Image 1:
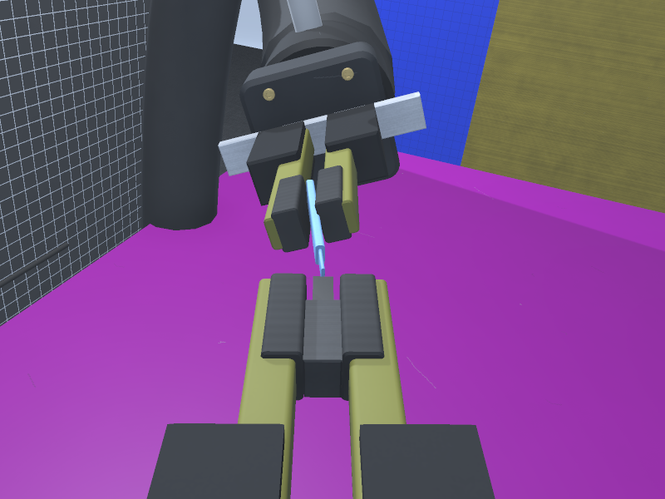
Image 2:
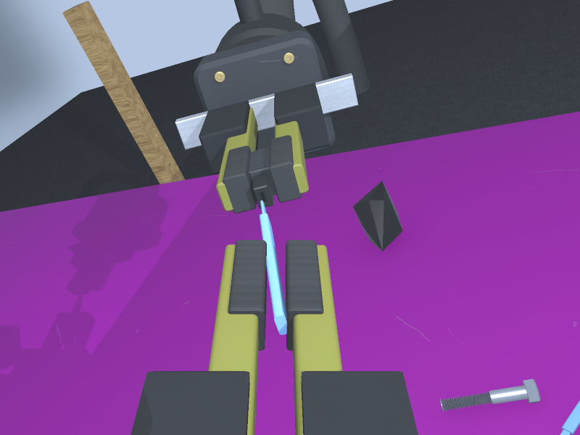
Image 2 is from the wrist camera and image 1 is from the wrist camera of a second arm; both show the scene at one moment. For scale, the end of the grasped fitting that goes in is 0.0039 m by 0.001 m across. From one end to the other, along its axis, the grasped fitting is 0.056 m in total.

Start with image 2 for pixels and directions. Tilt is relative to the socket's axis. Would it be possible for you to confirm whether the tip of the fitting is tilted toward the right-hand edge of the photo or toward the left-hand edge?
It is tilted toward the left-hand edge.
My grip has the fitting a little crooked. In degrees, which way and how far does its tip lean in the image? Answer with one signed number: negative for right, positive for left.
6°
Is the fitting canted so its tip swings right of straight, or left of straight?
Left
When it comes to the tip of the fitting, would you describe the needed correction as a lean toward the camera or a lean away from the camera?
Away
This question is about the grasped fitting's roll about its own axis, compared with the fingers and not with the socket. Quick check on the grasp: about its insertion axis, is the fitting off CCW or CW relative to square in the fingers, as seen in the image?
CCW
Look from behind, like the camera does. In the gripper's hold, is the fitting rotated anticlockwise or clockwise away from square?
It's rotated anticlockwise by 16 degrees.
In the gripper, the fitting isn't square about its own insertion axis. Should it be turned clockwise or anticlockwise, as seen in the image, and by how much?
clockwise, 16°
